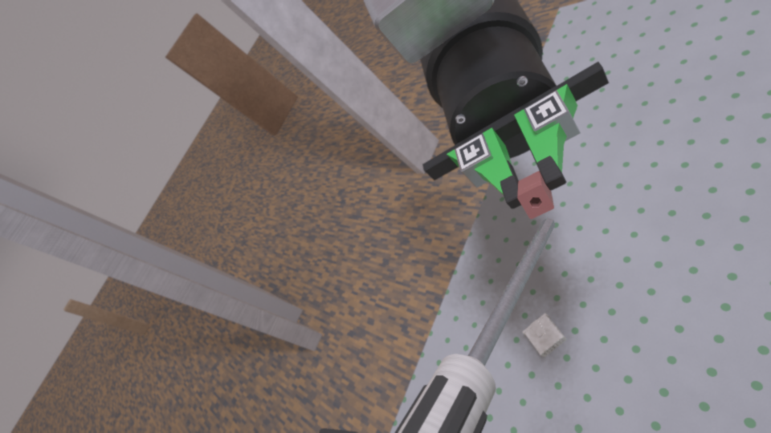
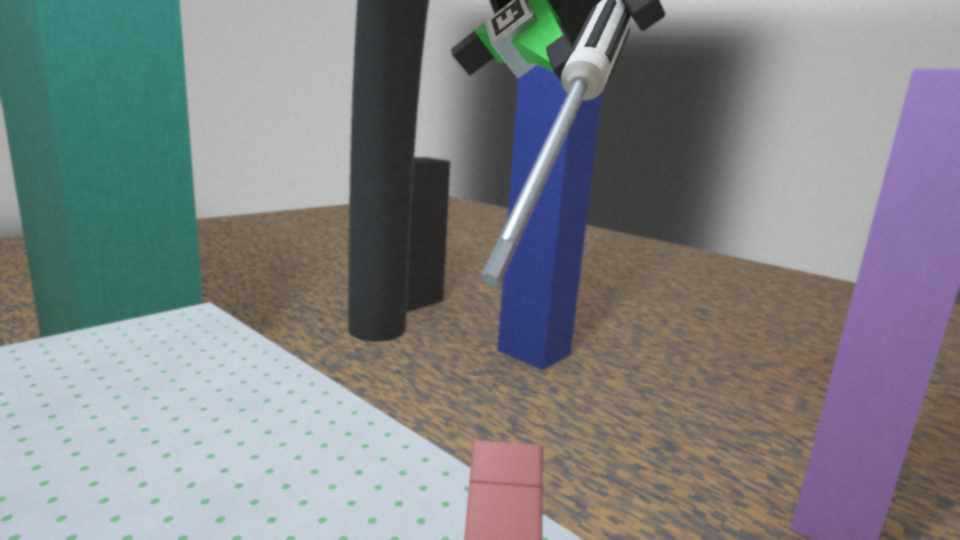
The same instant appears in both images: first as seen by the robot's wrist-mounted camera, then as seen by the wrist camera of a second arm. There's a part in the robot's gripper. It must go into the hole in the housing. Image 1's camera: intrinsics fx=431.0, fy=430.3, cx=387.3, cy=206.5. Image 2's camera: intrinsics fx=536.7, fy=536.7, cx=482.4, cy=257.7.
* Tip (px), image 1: (549, 222)
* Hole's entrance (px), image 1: (535, 202)
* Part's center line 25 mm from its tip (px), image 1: (529, 260)
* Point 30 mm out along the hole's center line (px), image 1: (537, 229)
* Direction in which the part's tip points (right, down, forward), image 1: [0.52, -0.42, 0.75]
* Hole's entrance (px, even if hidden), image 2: (507, 455)
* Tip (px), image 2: (490, 280)
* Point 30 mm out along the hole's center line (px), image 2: (514, 304)
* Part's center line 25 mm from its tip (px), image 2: (528, 197)
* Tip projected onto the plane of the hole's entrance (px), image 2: (475, 449)
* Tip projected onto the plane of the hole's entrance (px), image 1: (545, 193)

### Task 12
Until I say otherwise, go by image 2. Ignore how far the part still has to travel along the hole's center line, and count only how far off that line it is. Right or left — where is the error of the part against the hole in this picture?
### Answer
Left

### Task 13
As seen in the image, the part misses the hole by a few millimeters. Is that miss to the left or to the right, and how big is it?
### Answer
To the left, 5.1 mm

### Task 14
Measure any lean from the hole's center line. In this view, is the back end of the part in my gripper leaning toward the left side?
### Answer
No

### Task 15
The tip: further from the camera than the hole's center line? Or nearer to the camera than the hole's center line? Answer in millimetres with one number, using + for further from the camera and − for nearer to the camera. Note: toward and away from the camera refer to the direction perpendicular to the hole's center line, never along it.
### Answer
-1.7

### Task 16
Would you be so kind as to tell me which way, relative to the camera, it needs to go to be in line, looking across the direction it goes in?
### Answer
Away from the camera

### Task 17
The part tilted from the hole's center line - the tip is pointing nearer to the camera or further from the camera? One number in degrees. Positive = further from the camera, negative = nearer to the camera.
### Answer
2

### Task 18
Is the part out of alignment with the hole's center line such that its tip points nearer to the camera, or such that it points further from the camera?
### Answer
Further

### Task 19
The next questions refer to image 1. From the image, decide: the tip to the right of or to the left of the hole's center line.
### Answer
Right

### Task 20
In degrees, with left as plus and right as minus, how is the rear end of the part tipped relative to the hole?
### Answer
+16°

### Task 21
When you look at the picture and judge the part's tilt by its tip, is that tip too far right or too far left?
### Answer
The tip is too far right.
